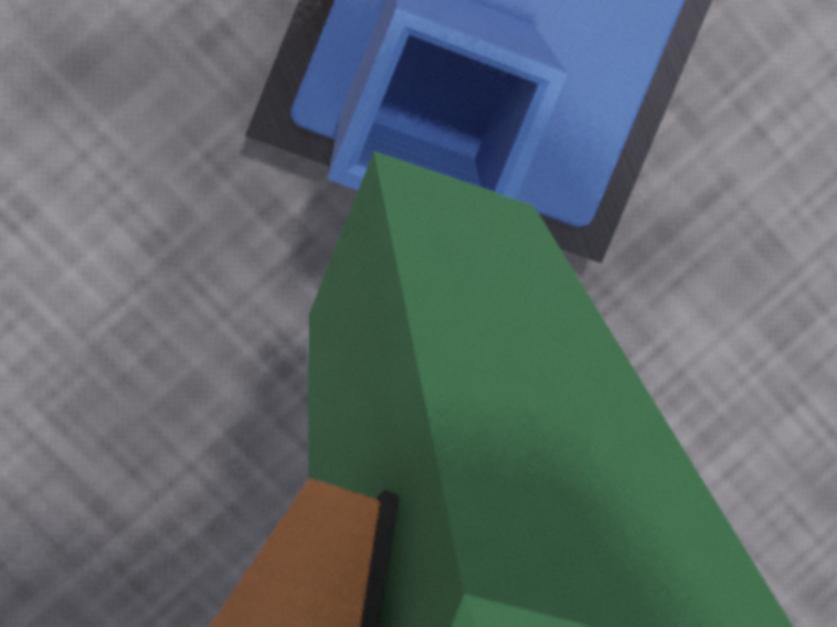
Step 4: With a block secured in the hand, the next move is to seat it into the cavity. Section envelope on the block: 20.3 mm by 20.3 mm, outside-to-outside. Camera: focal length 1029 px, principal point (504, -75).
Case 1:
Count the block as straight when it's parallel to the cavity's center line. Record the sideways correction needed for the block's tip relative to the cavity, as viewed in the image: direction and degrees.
Right, 5°
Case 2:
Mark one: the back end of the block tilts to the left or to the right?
right
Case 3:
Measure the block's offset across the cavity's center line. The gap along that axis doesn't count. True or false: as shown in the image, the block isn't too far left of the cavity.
False
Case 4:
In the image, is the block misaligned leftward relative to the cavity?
Yes
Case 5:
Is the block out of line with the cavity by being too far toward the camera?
No
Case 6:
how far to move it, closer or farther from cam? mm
closer, 2 mm
